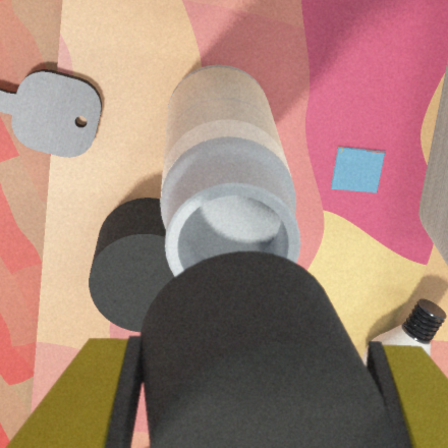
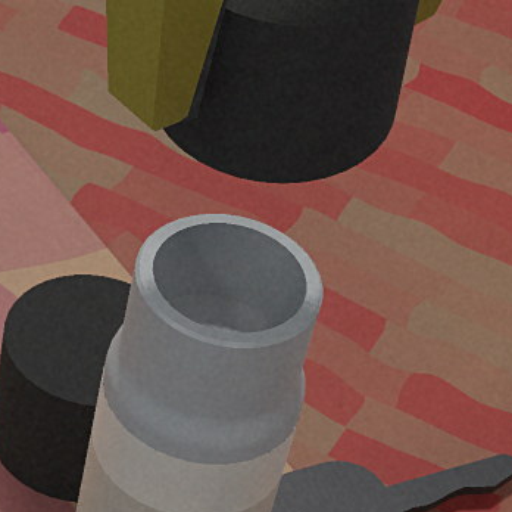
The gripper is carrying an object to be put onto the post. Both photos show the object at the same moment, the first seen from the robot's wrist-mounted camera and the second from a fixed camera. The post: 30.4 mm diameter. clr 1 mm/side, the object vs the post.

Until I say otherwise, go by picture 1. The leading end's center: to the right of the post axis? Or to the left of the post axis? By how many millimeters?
left, 1 mm
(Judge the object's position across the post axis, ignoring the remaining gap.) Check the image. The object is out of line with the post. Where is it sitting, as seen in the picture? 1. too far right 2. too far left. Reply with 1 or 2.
2
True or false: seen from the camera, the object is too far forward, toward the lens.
False
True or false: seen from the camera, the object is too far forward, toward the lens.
False
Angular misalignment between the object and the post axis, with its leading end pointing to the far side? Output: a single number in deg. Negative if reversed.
-1
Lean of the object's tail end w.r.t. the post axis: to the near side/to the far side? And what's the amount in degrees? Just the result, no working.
far side, 1°
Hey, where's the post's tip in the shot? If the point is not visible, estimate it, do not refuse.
(233, 246)
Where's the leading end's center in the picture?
(238, 338)
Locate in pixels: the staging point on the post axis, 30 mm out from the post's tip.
(241, 318)
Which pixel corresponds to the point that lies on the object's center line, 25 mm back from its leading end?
(265, 426)
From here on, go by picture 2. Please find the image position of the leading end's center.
(272, 95)
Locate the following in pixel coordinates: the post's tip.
(229, 276)
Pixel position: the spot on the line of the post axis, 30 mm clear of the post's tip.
(265, 130)
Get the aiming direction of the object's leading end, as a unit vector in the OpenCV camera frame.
[-0.02, 0.58, 0.82]
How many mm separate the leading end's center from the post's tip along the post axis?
36 mm
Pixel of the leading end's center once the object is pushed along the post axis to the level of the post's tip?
(229, 271)
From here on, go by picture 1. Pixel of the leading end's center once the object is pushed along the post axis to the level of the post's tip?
(229, 250)
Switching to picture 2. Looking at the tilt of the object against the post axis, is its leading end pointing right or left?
right
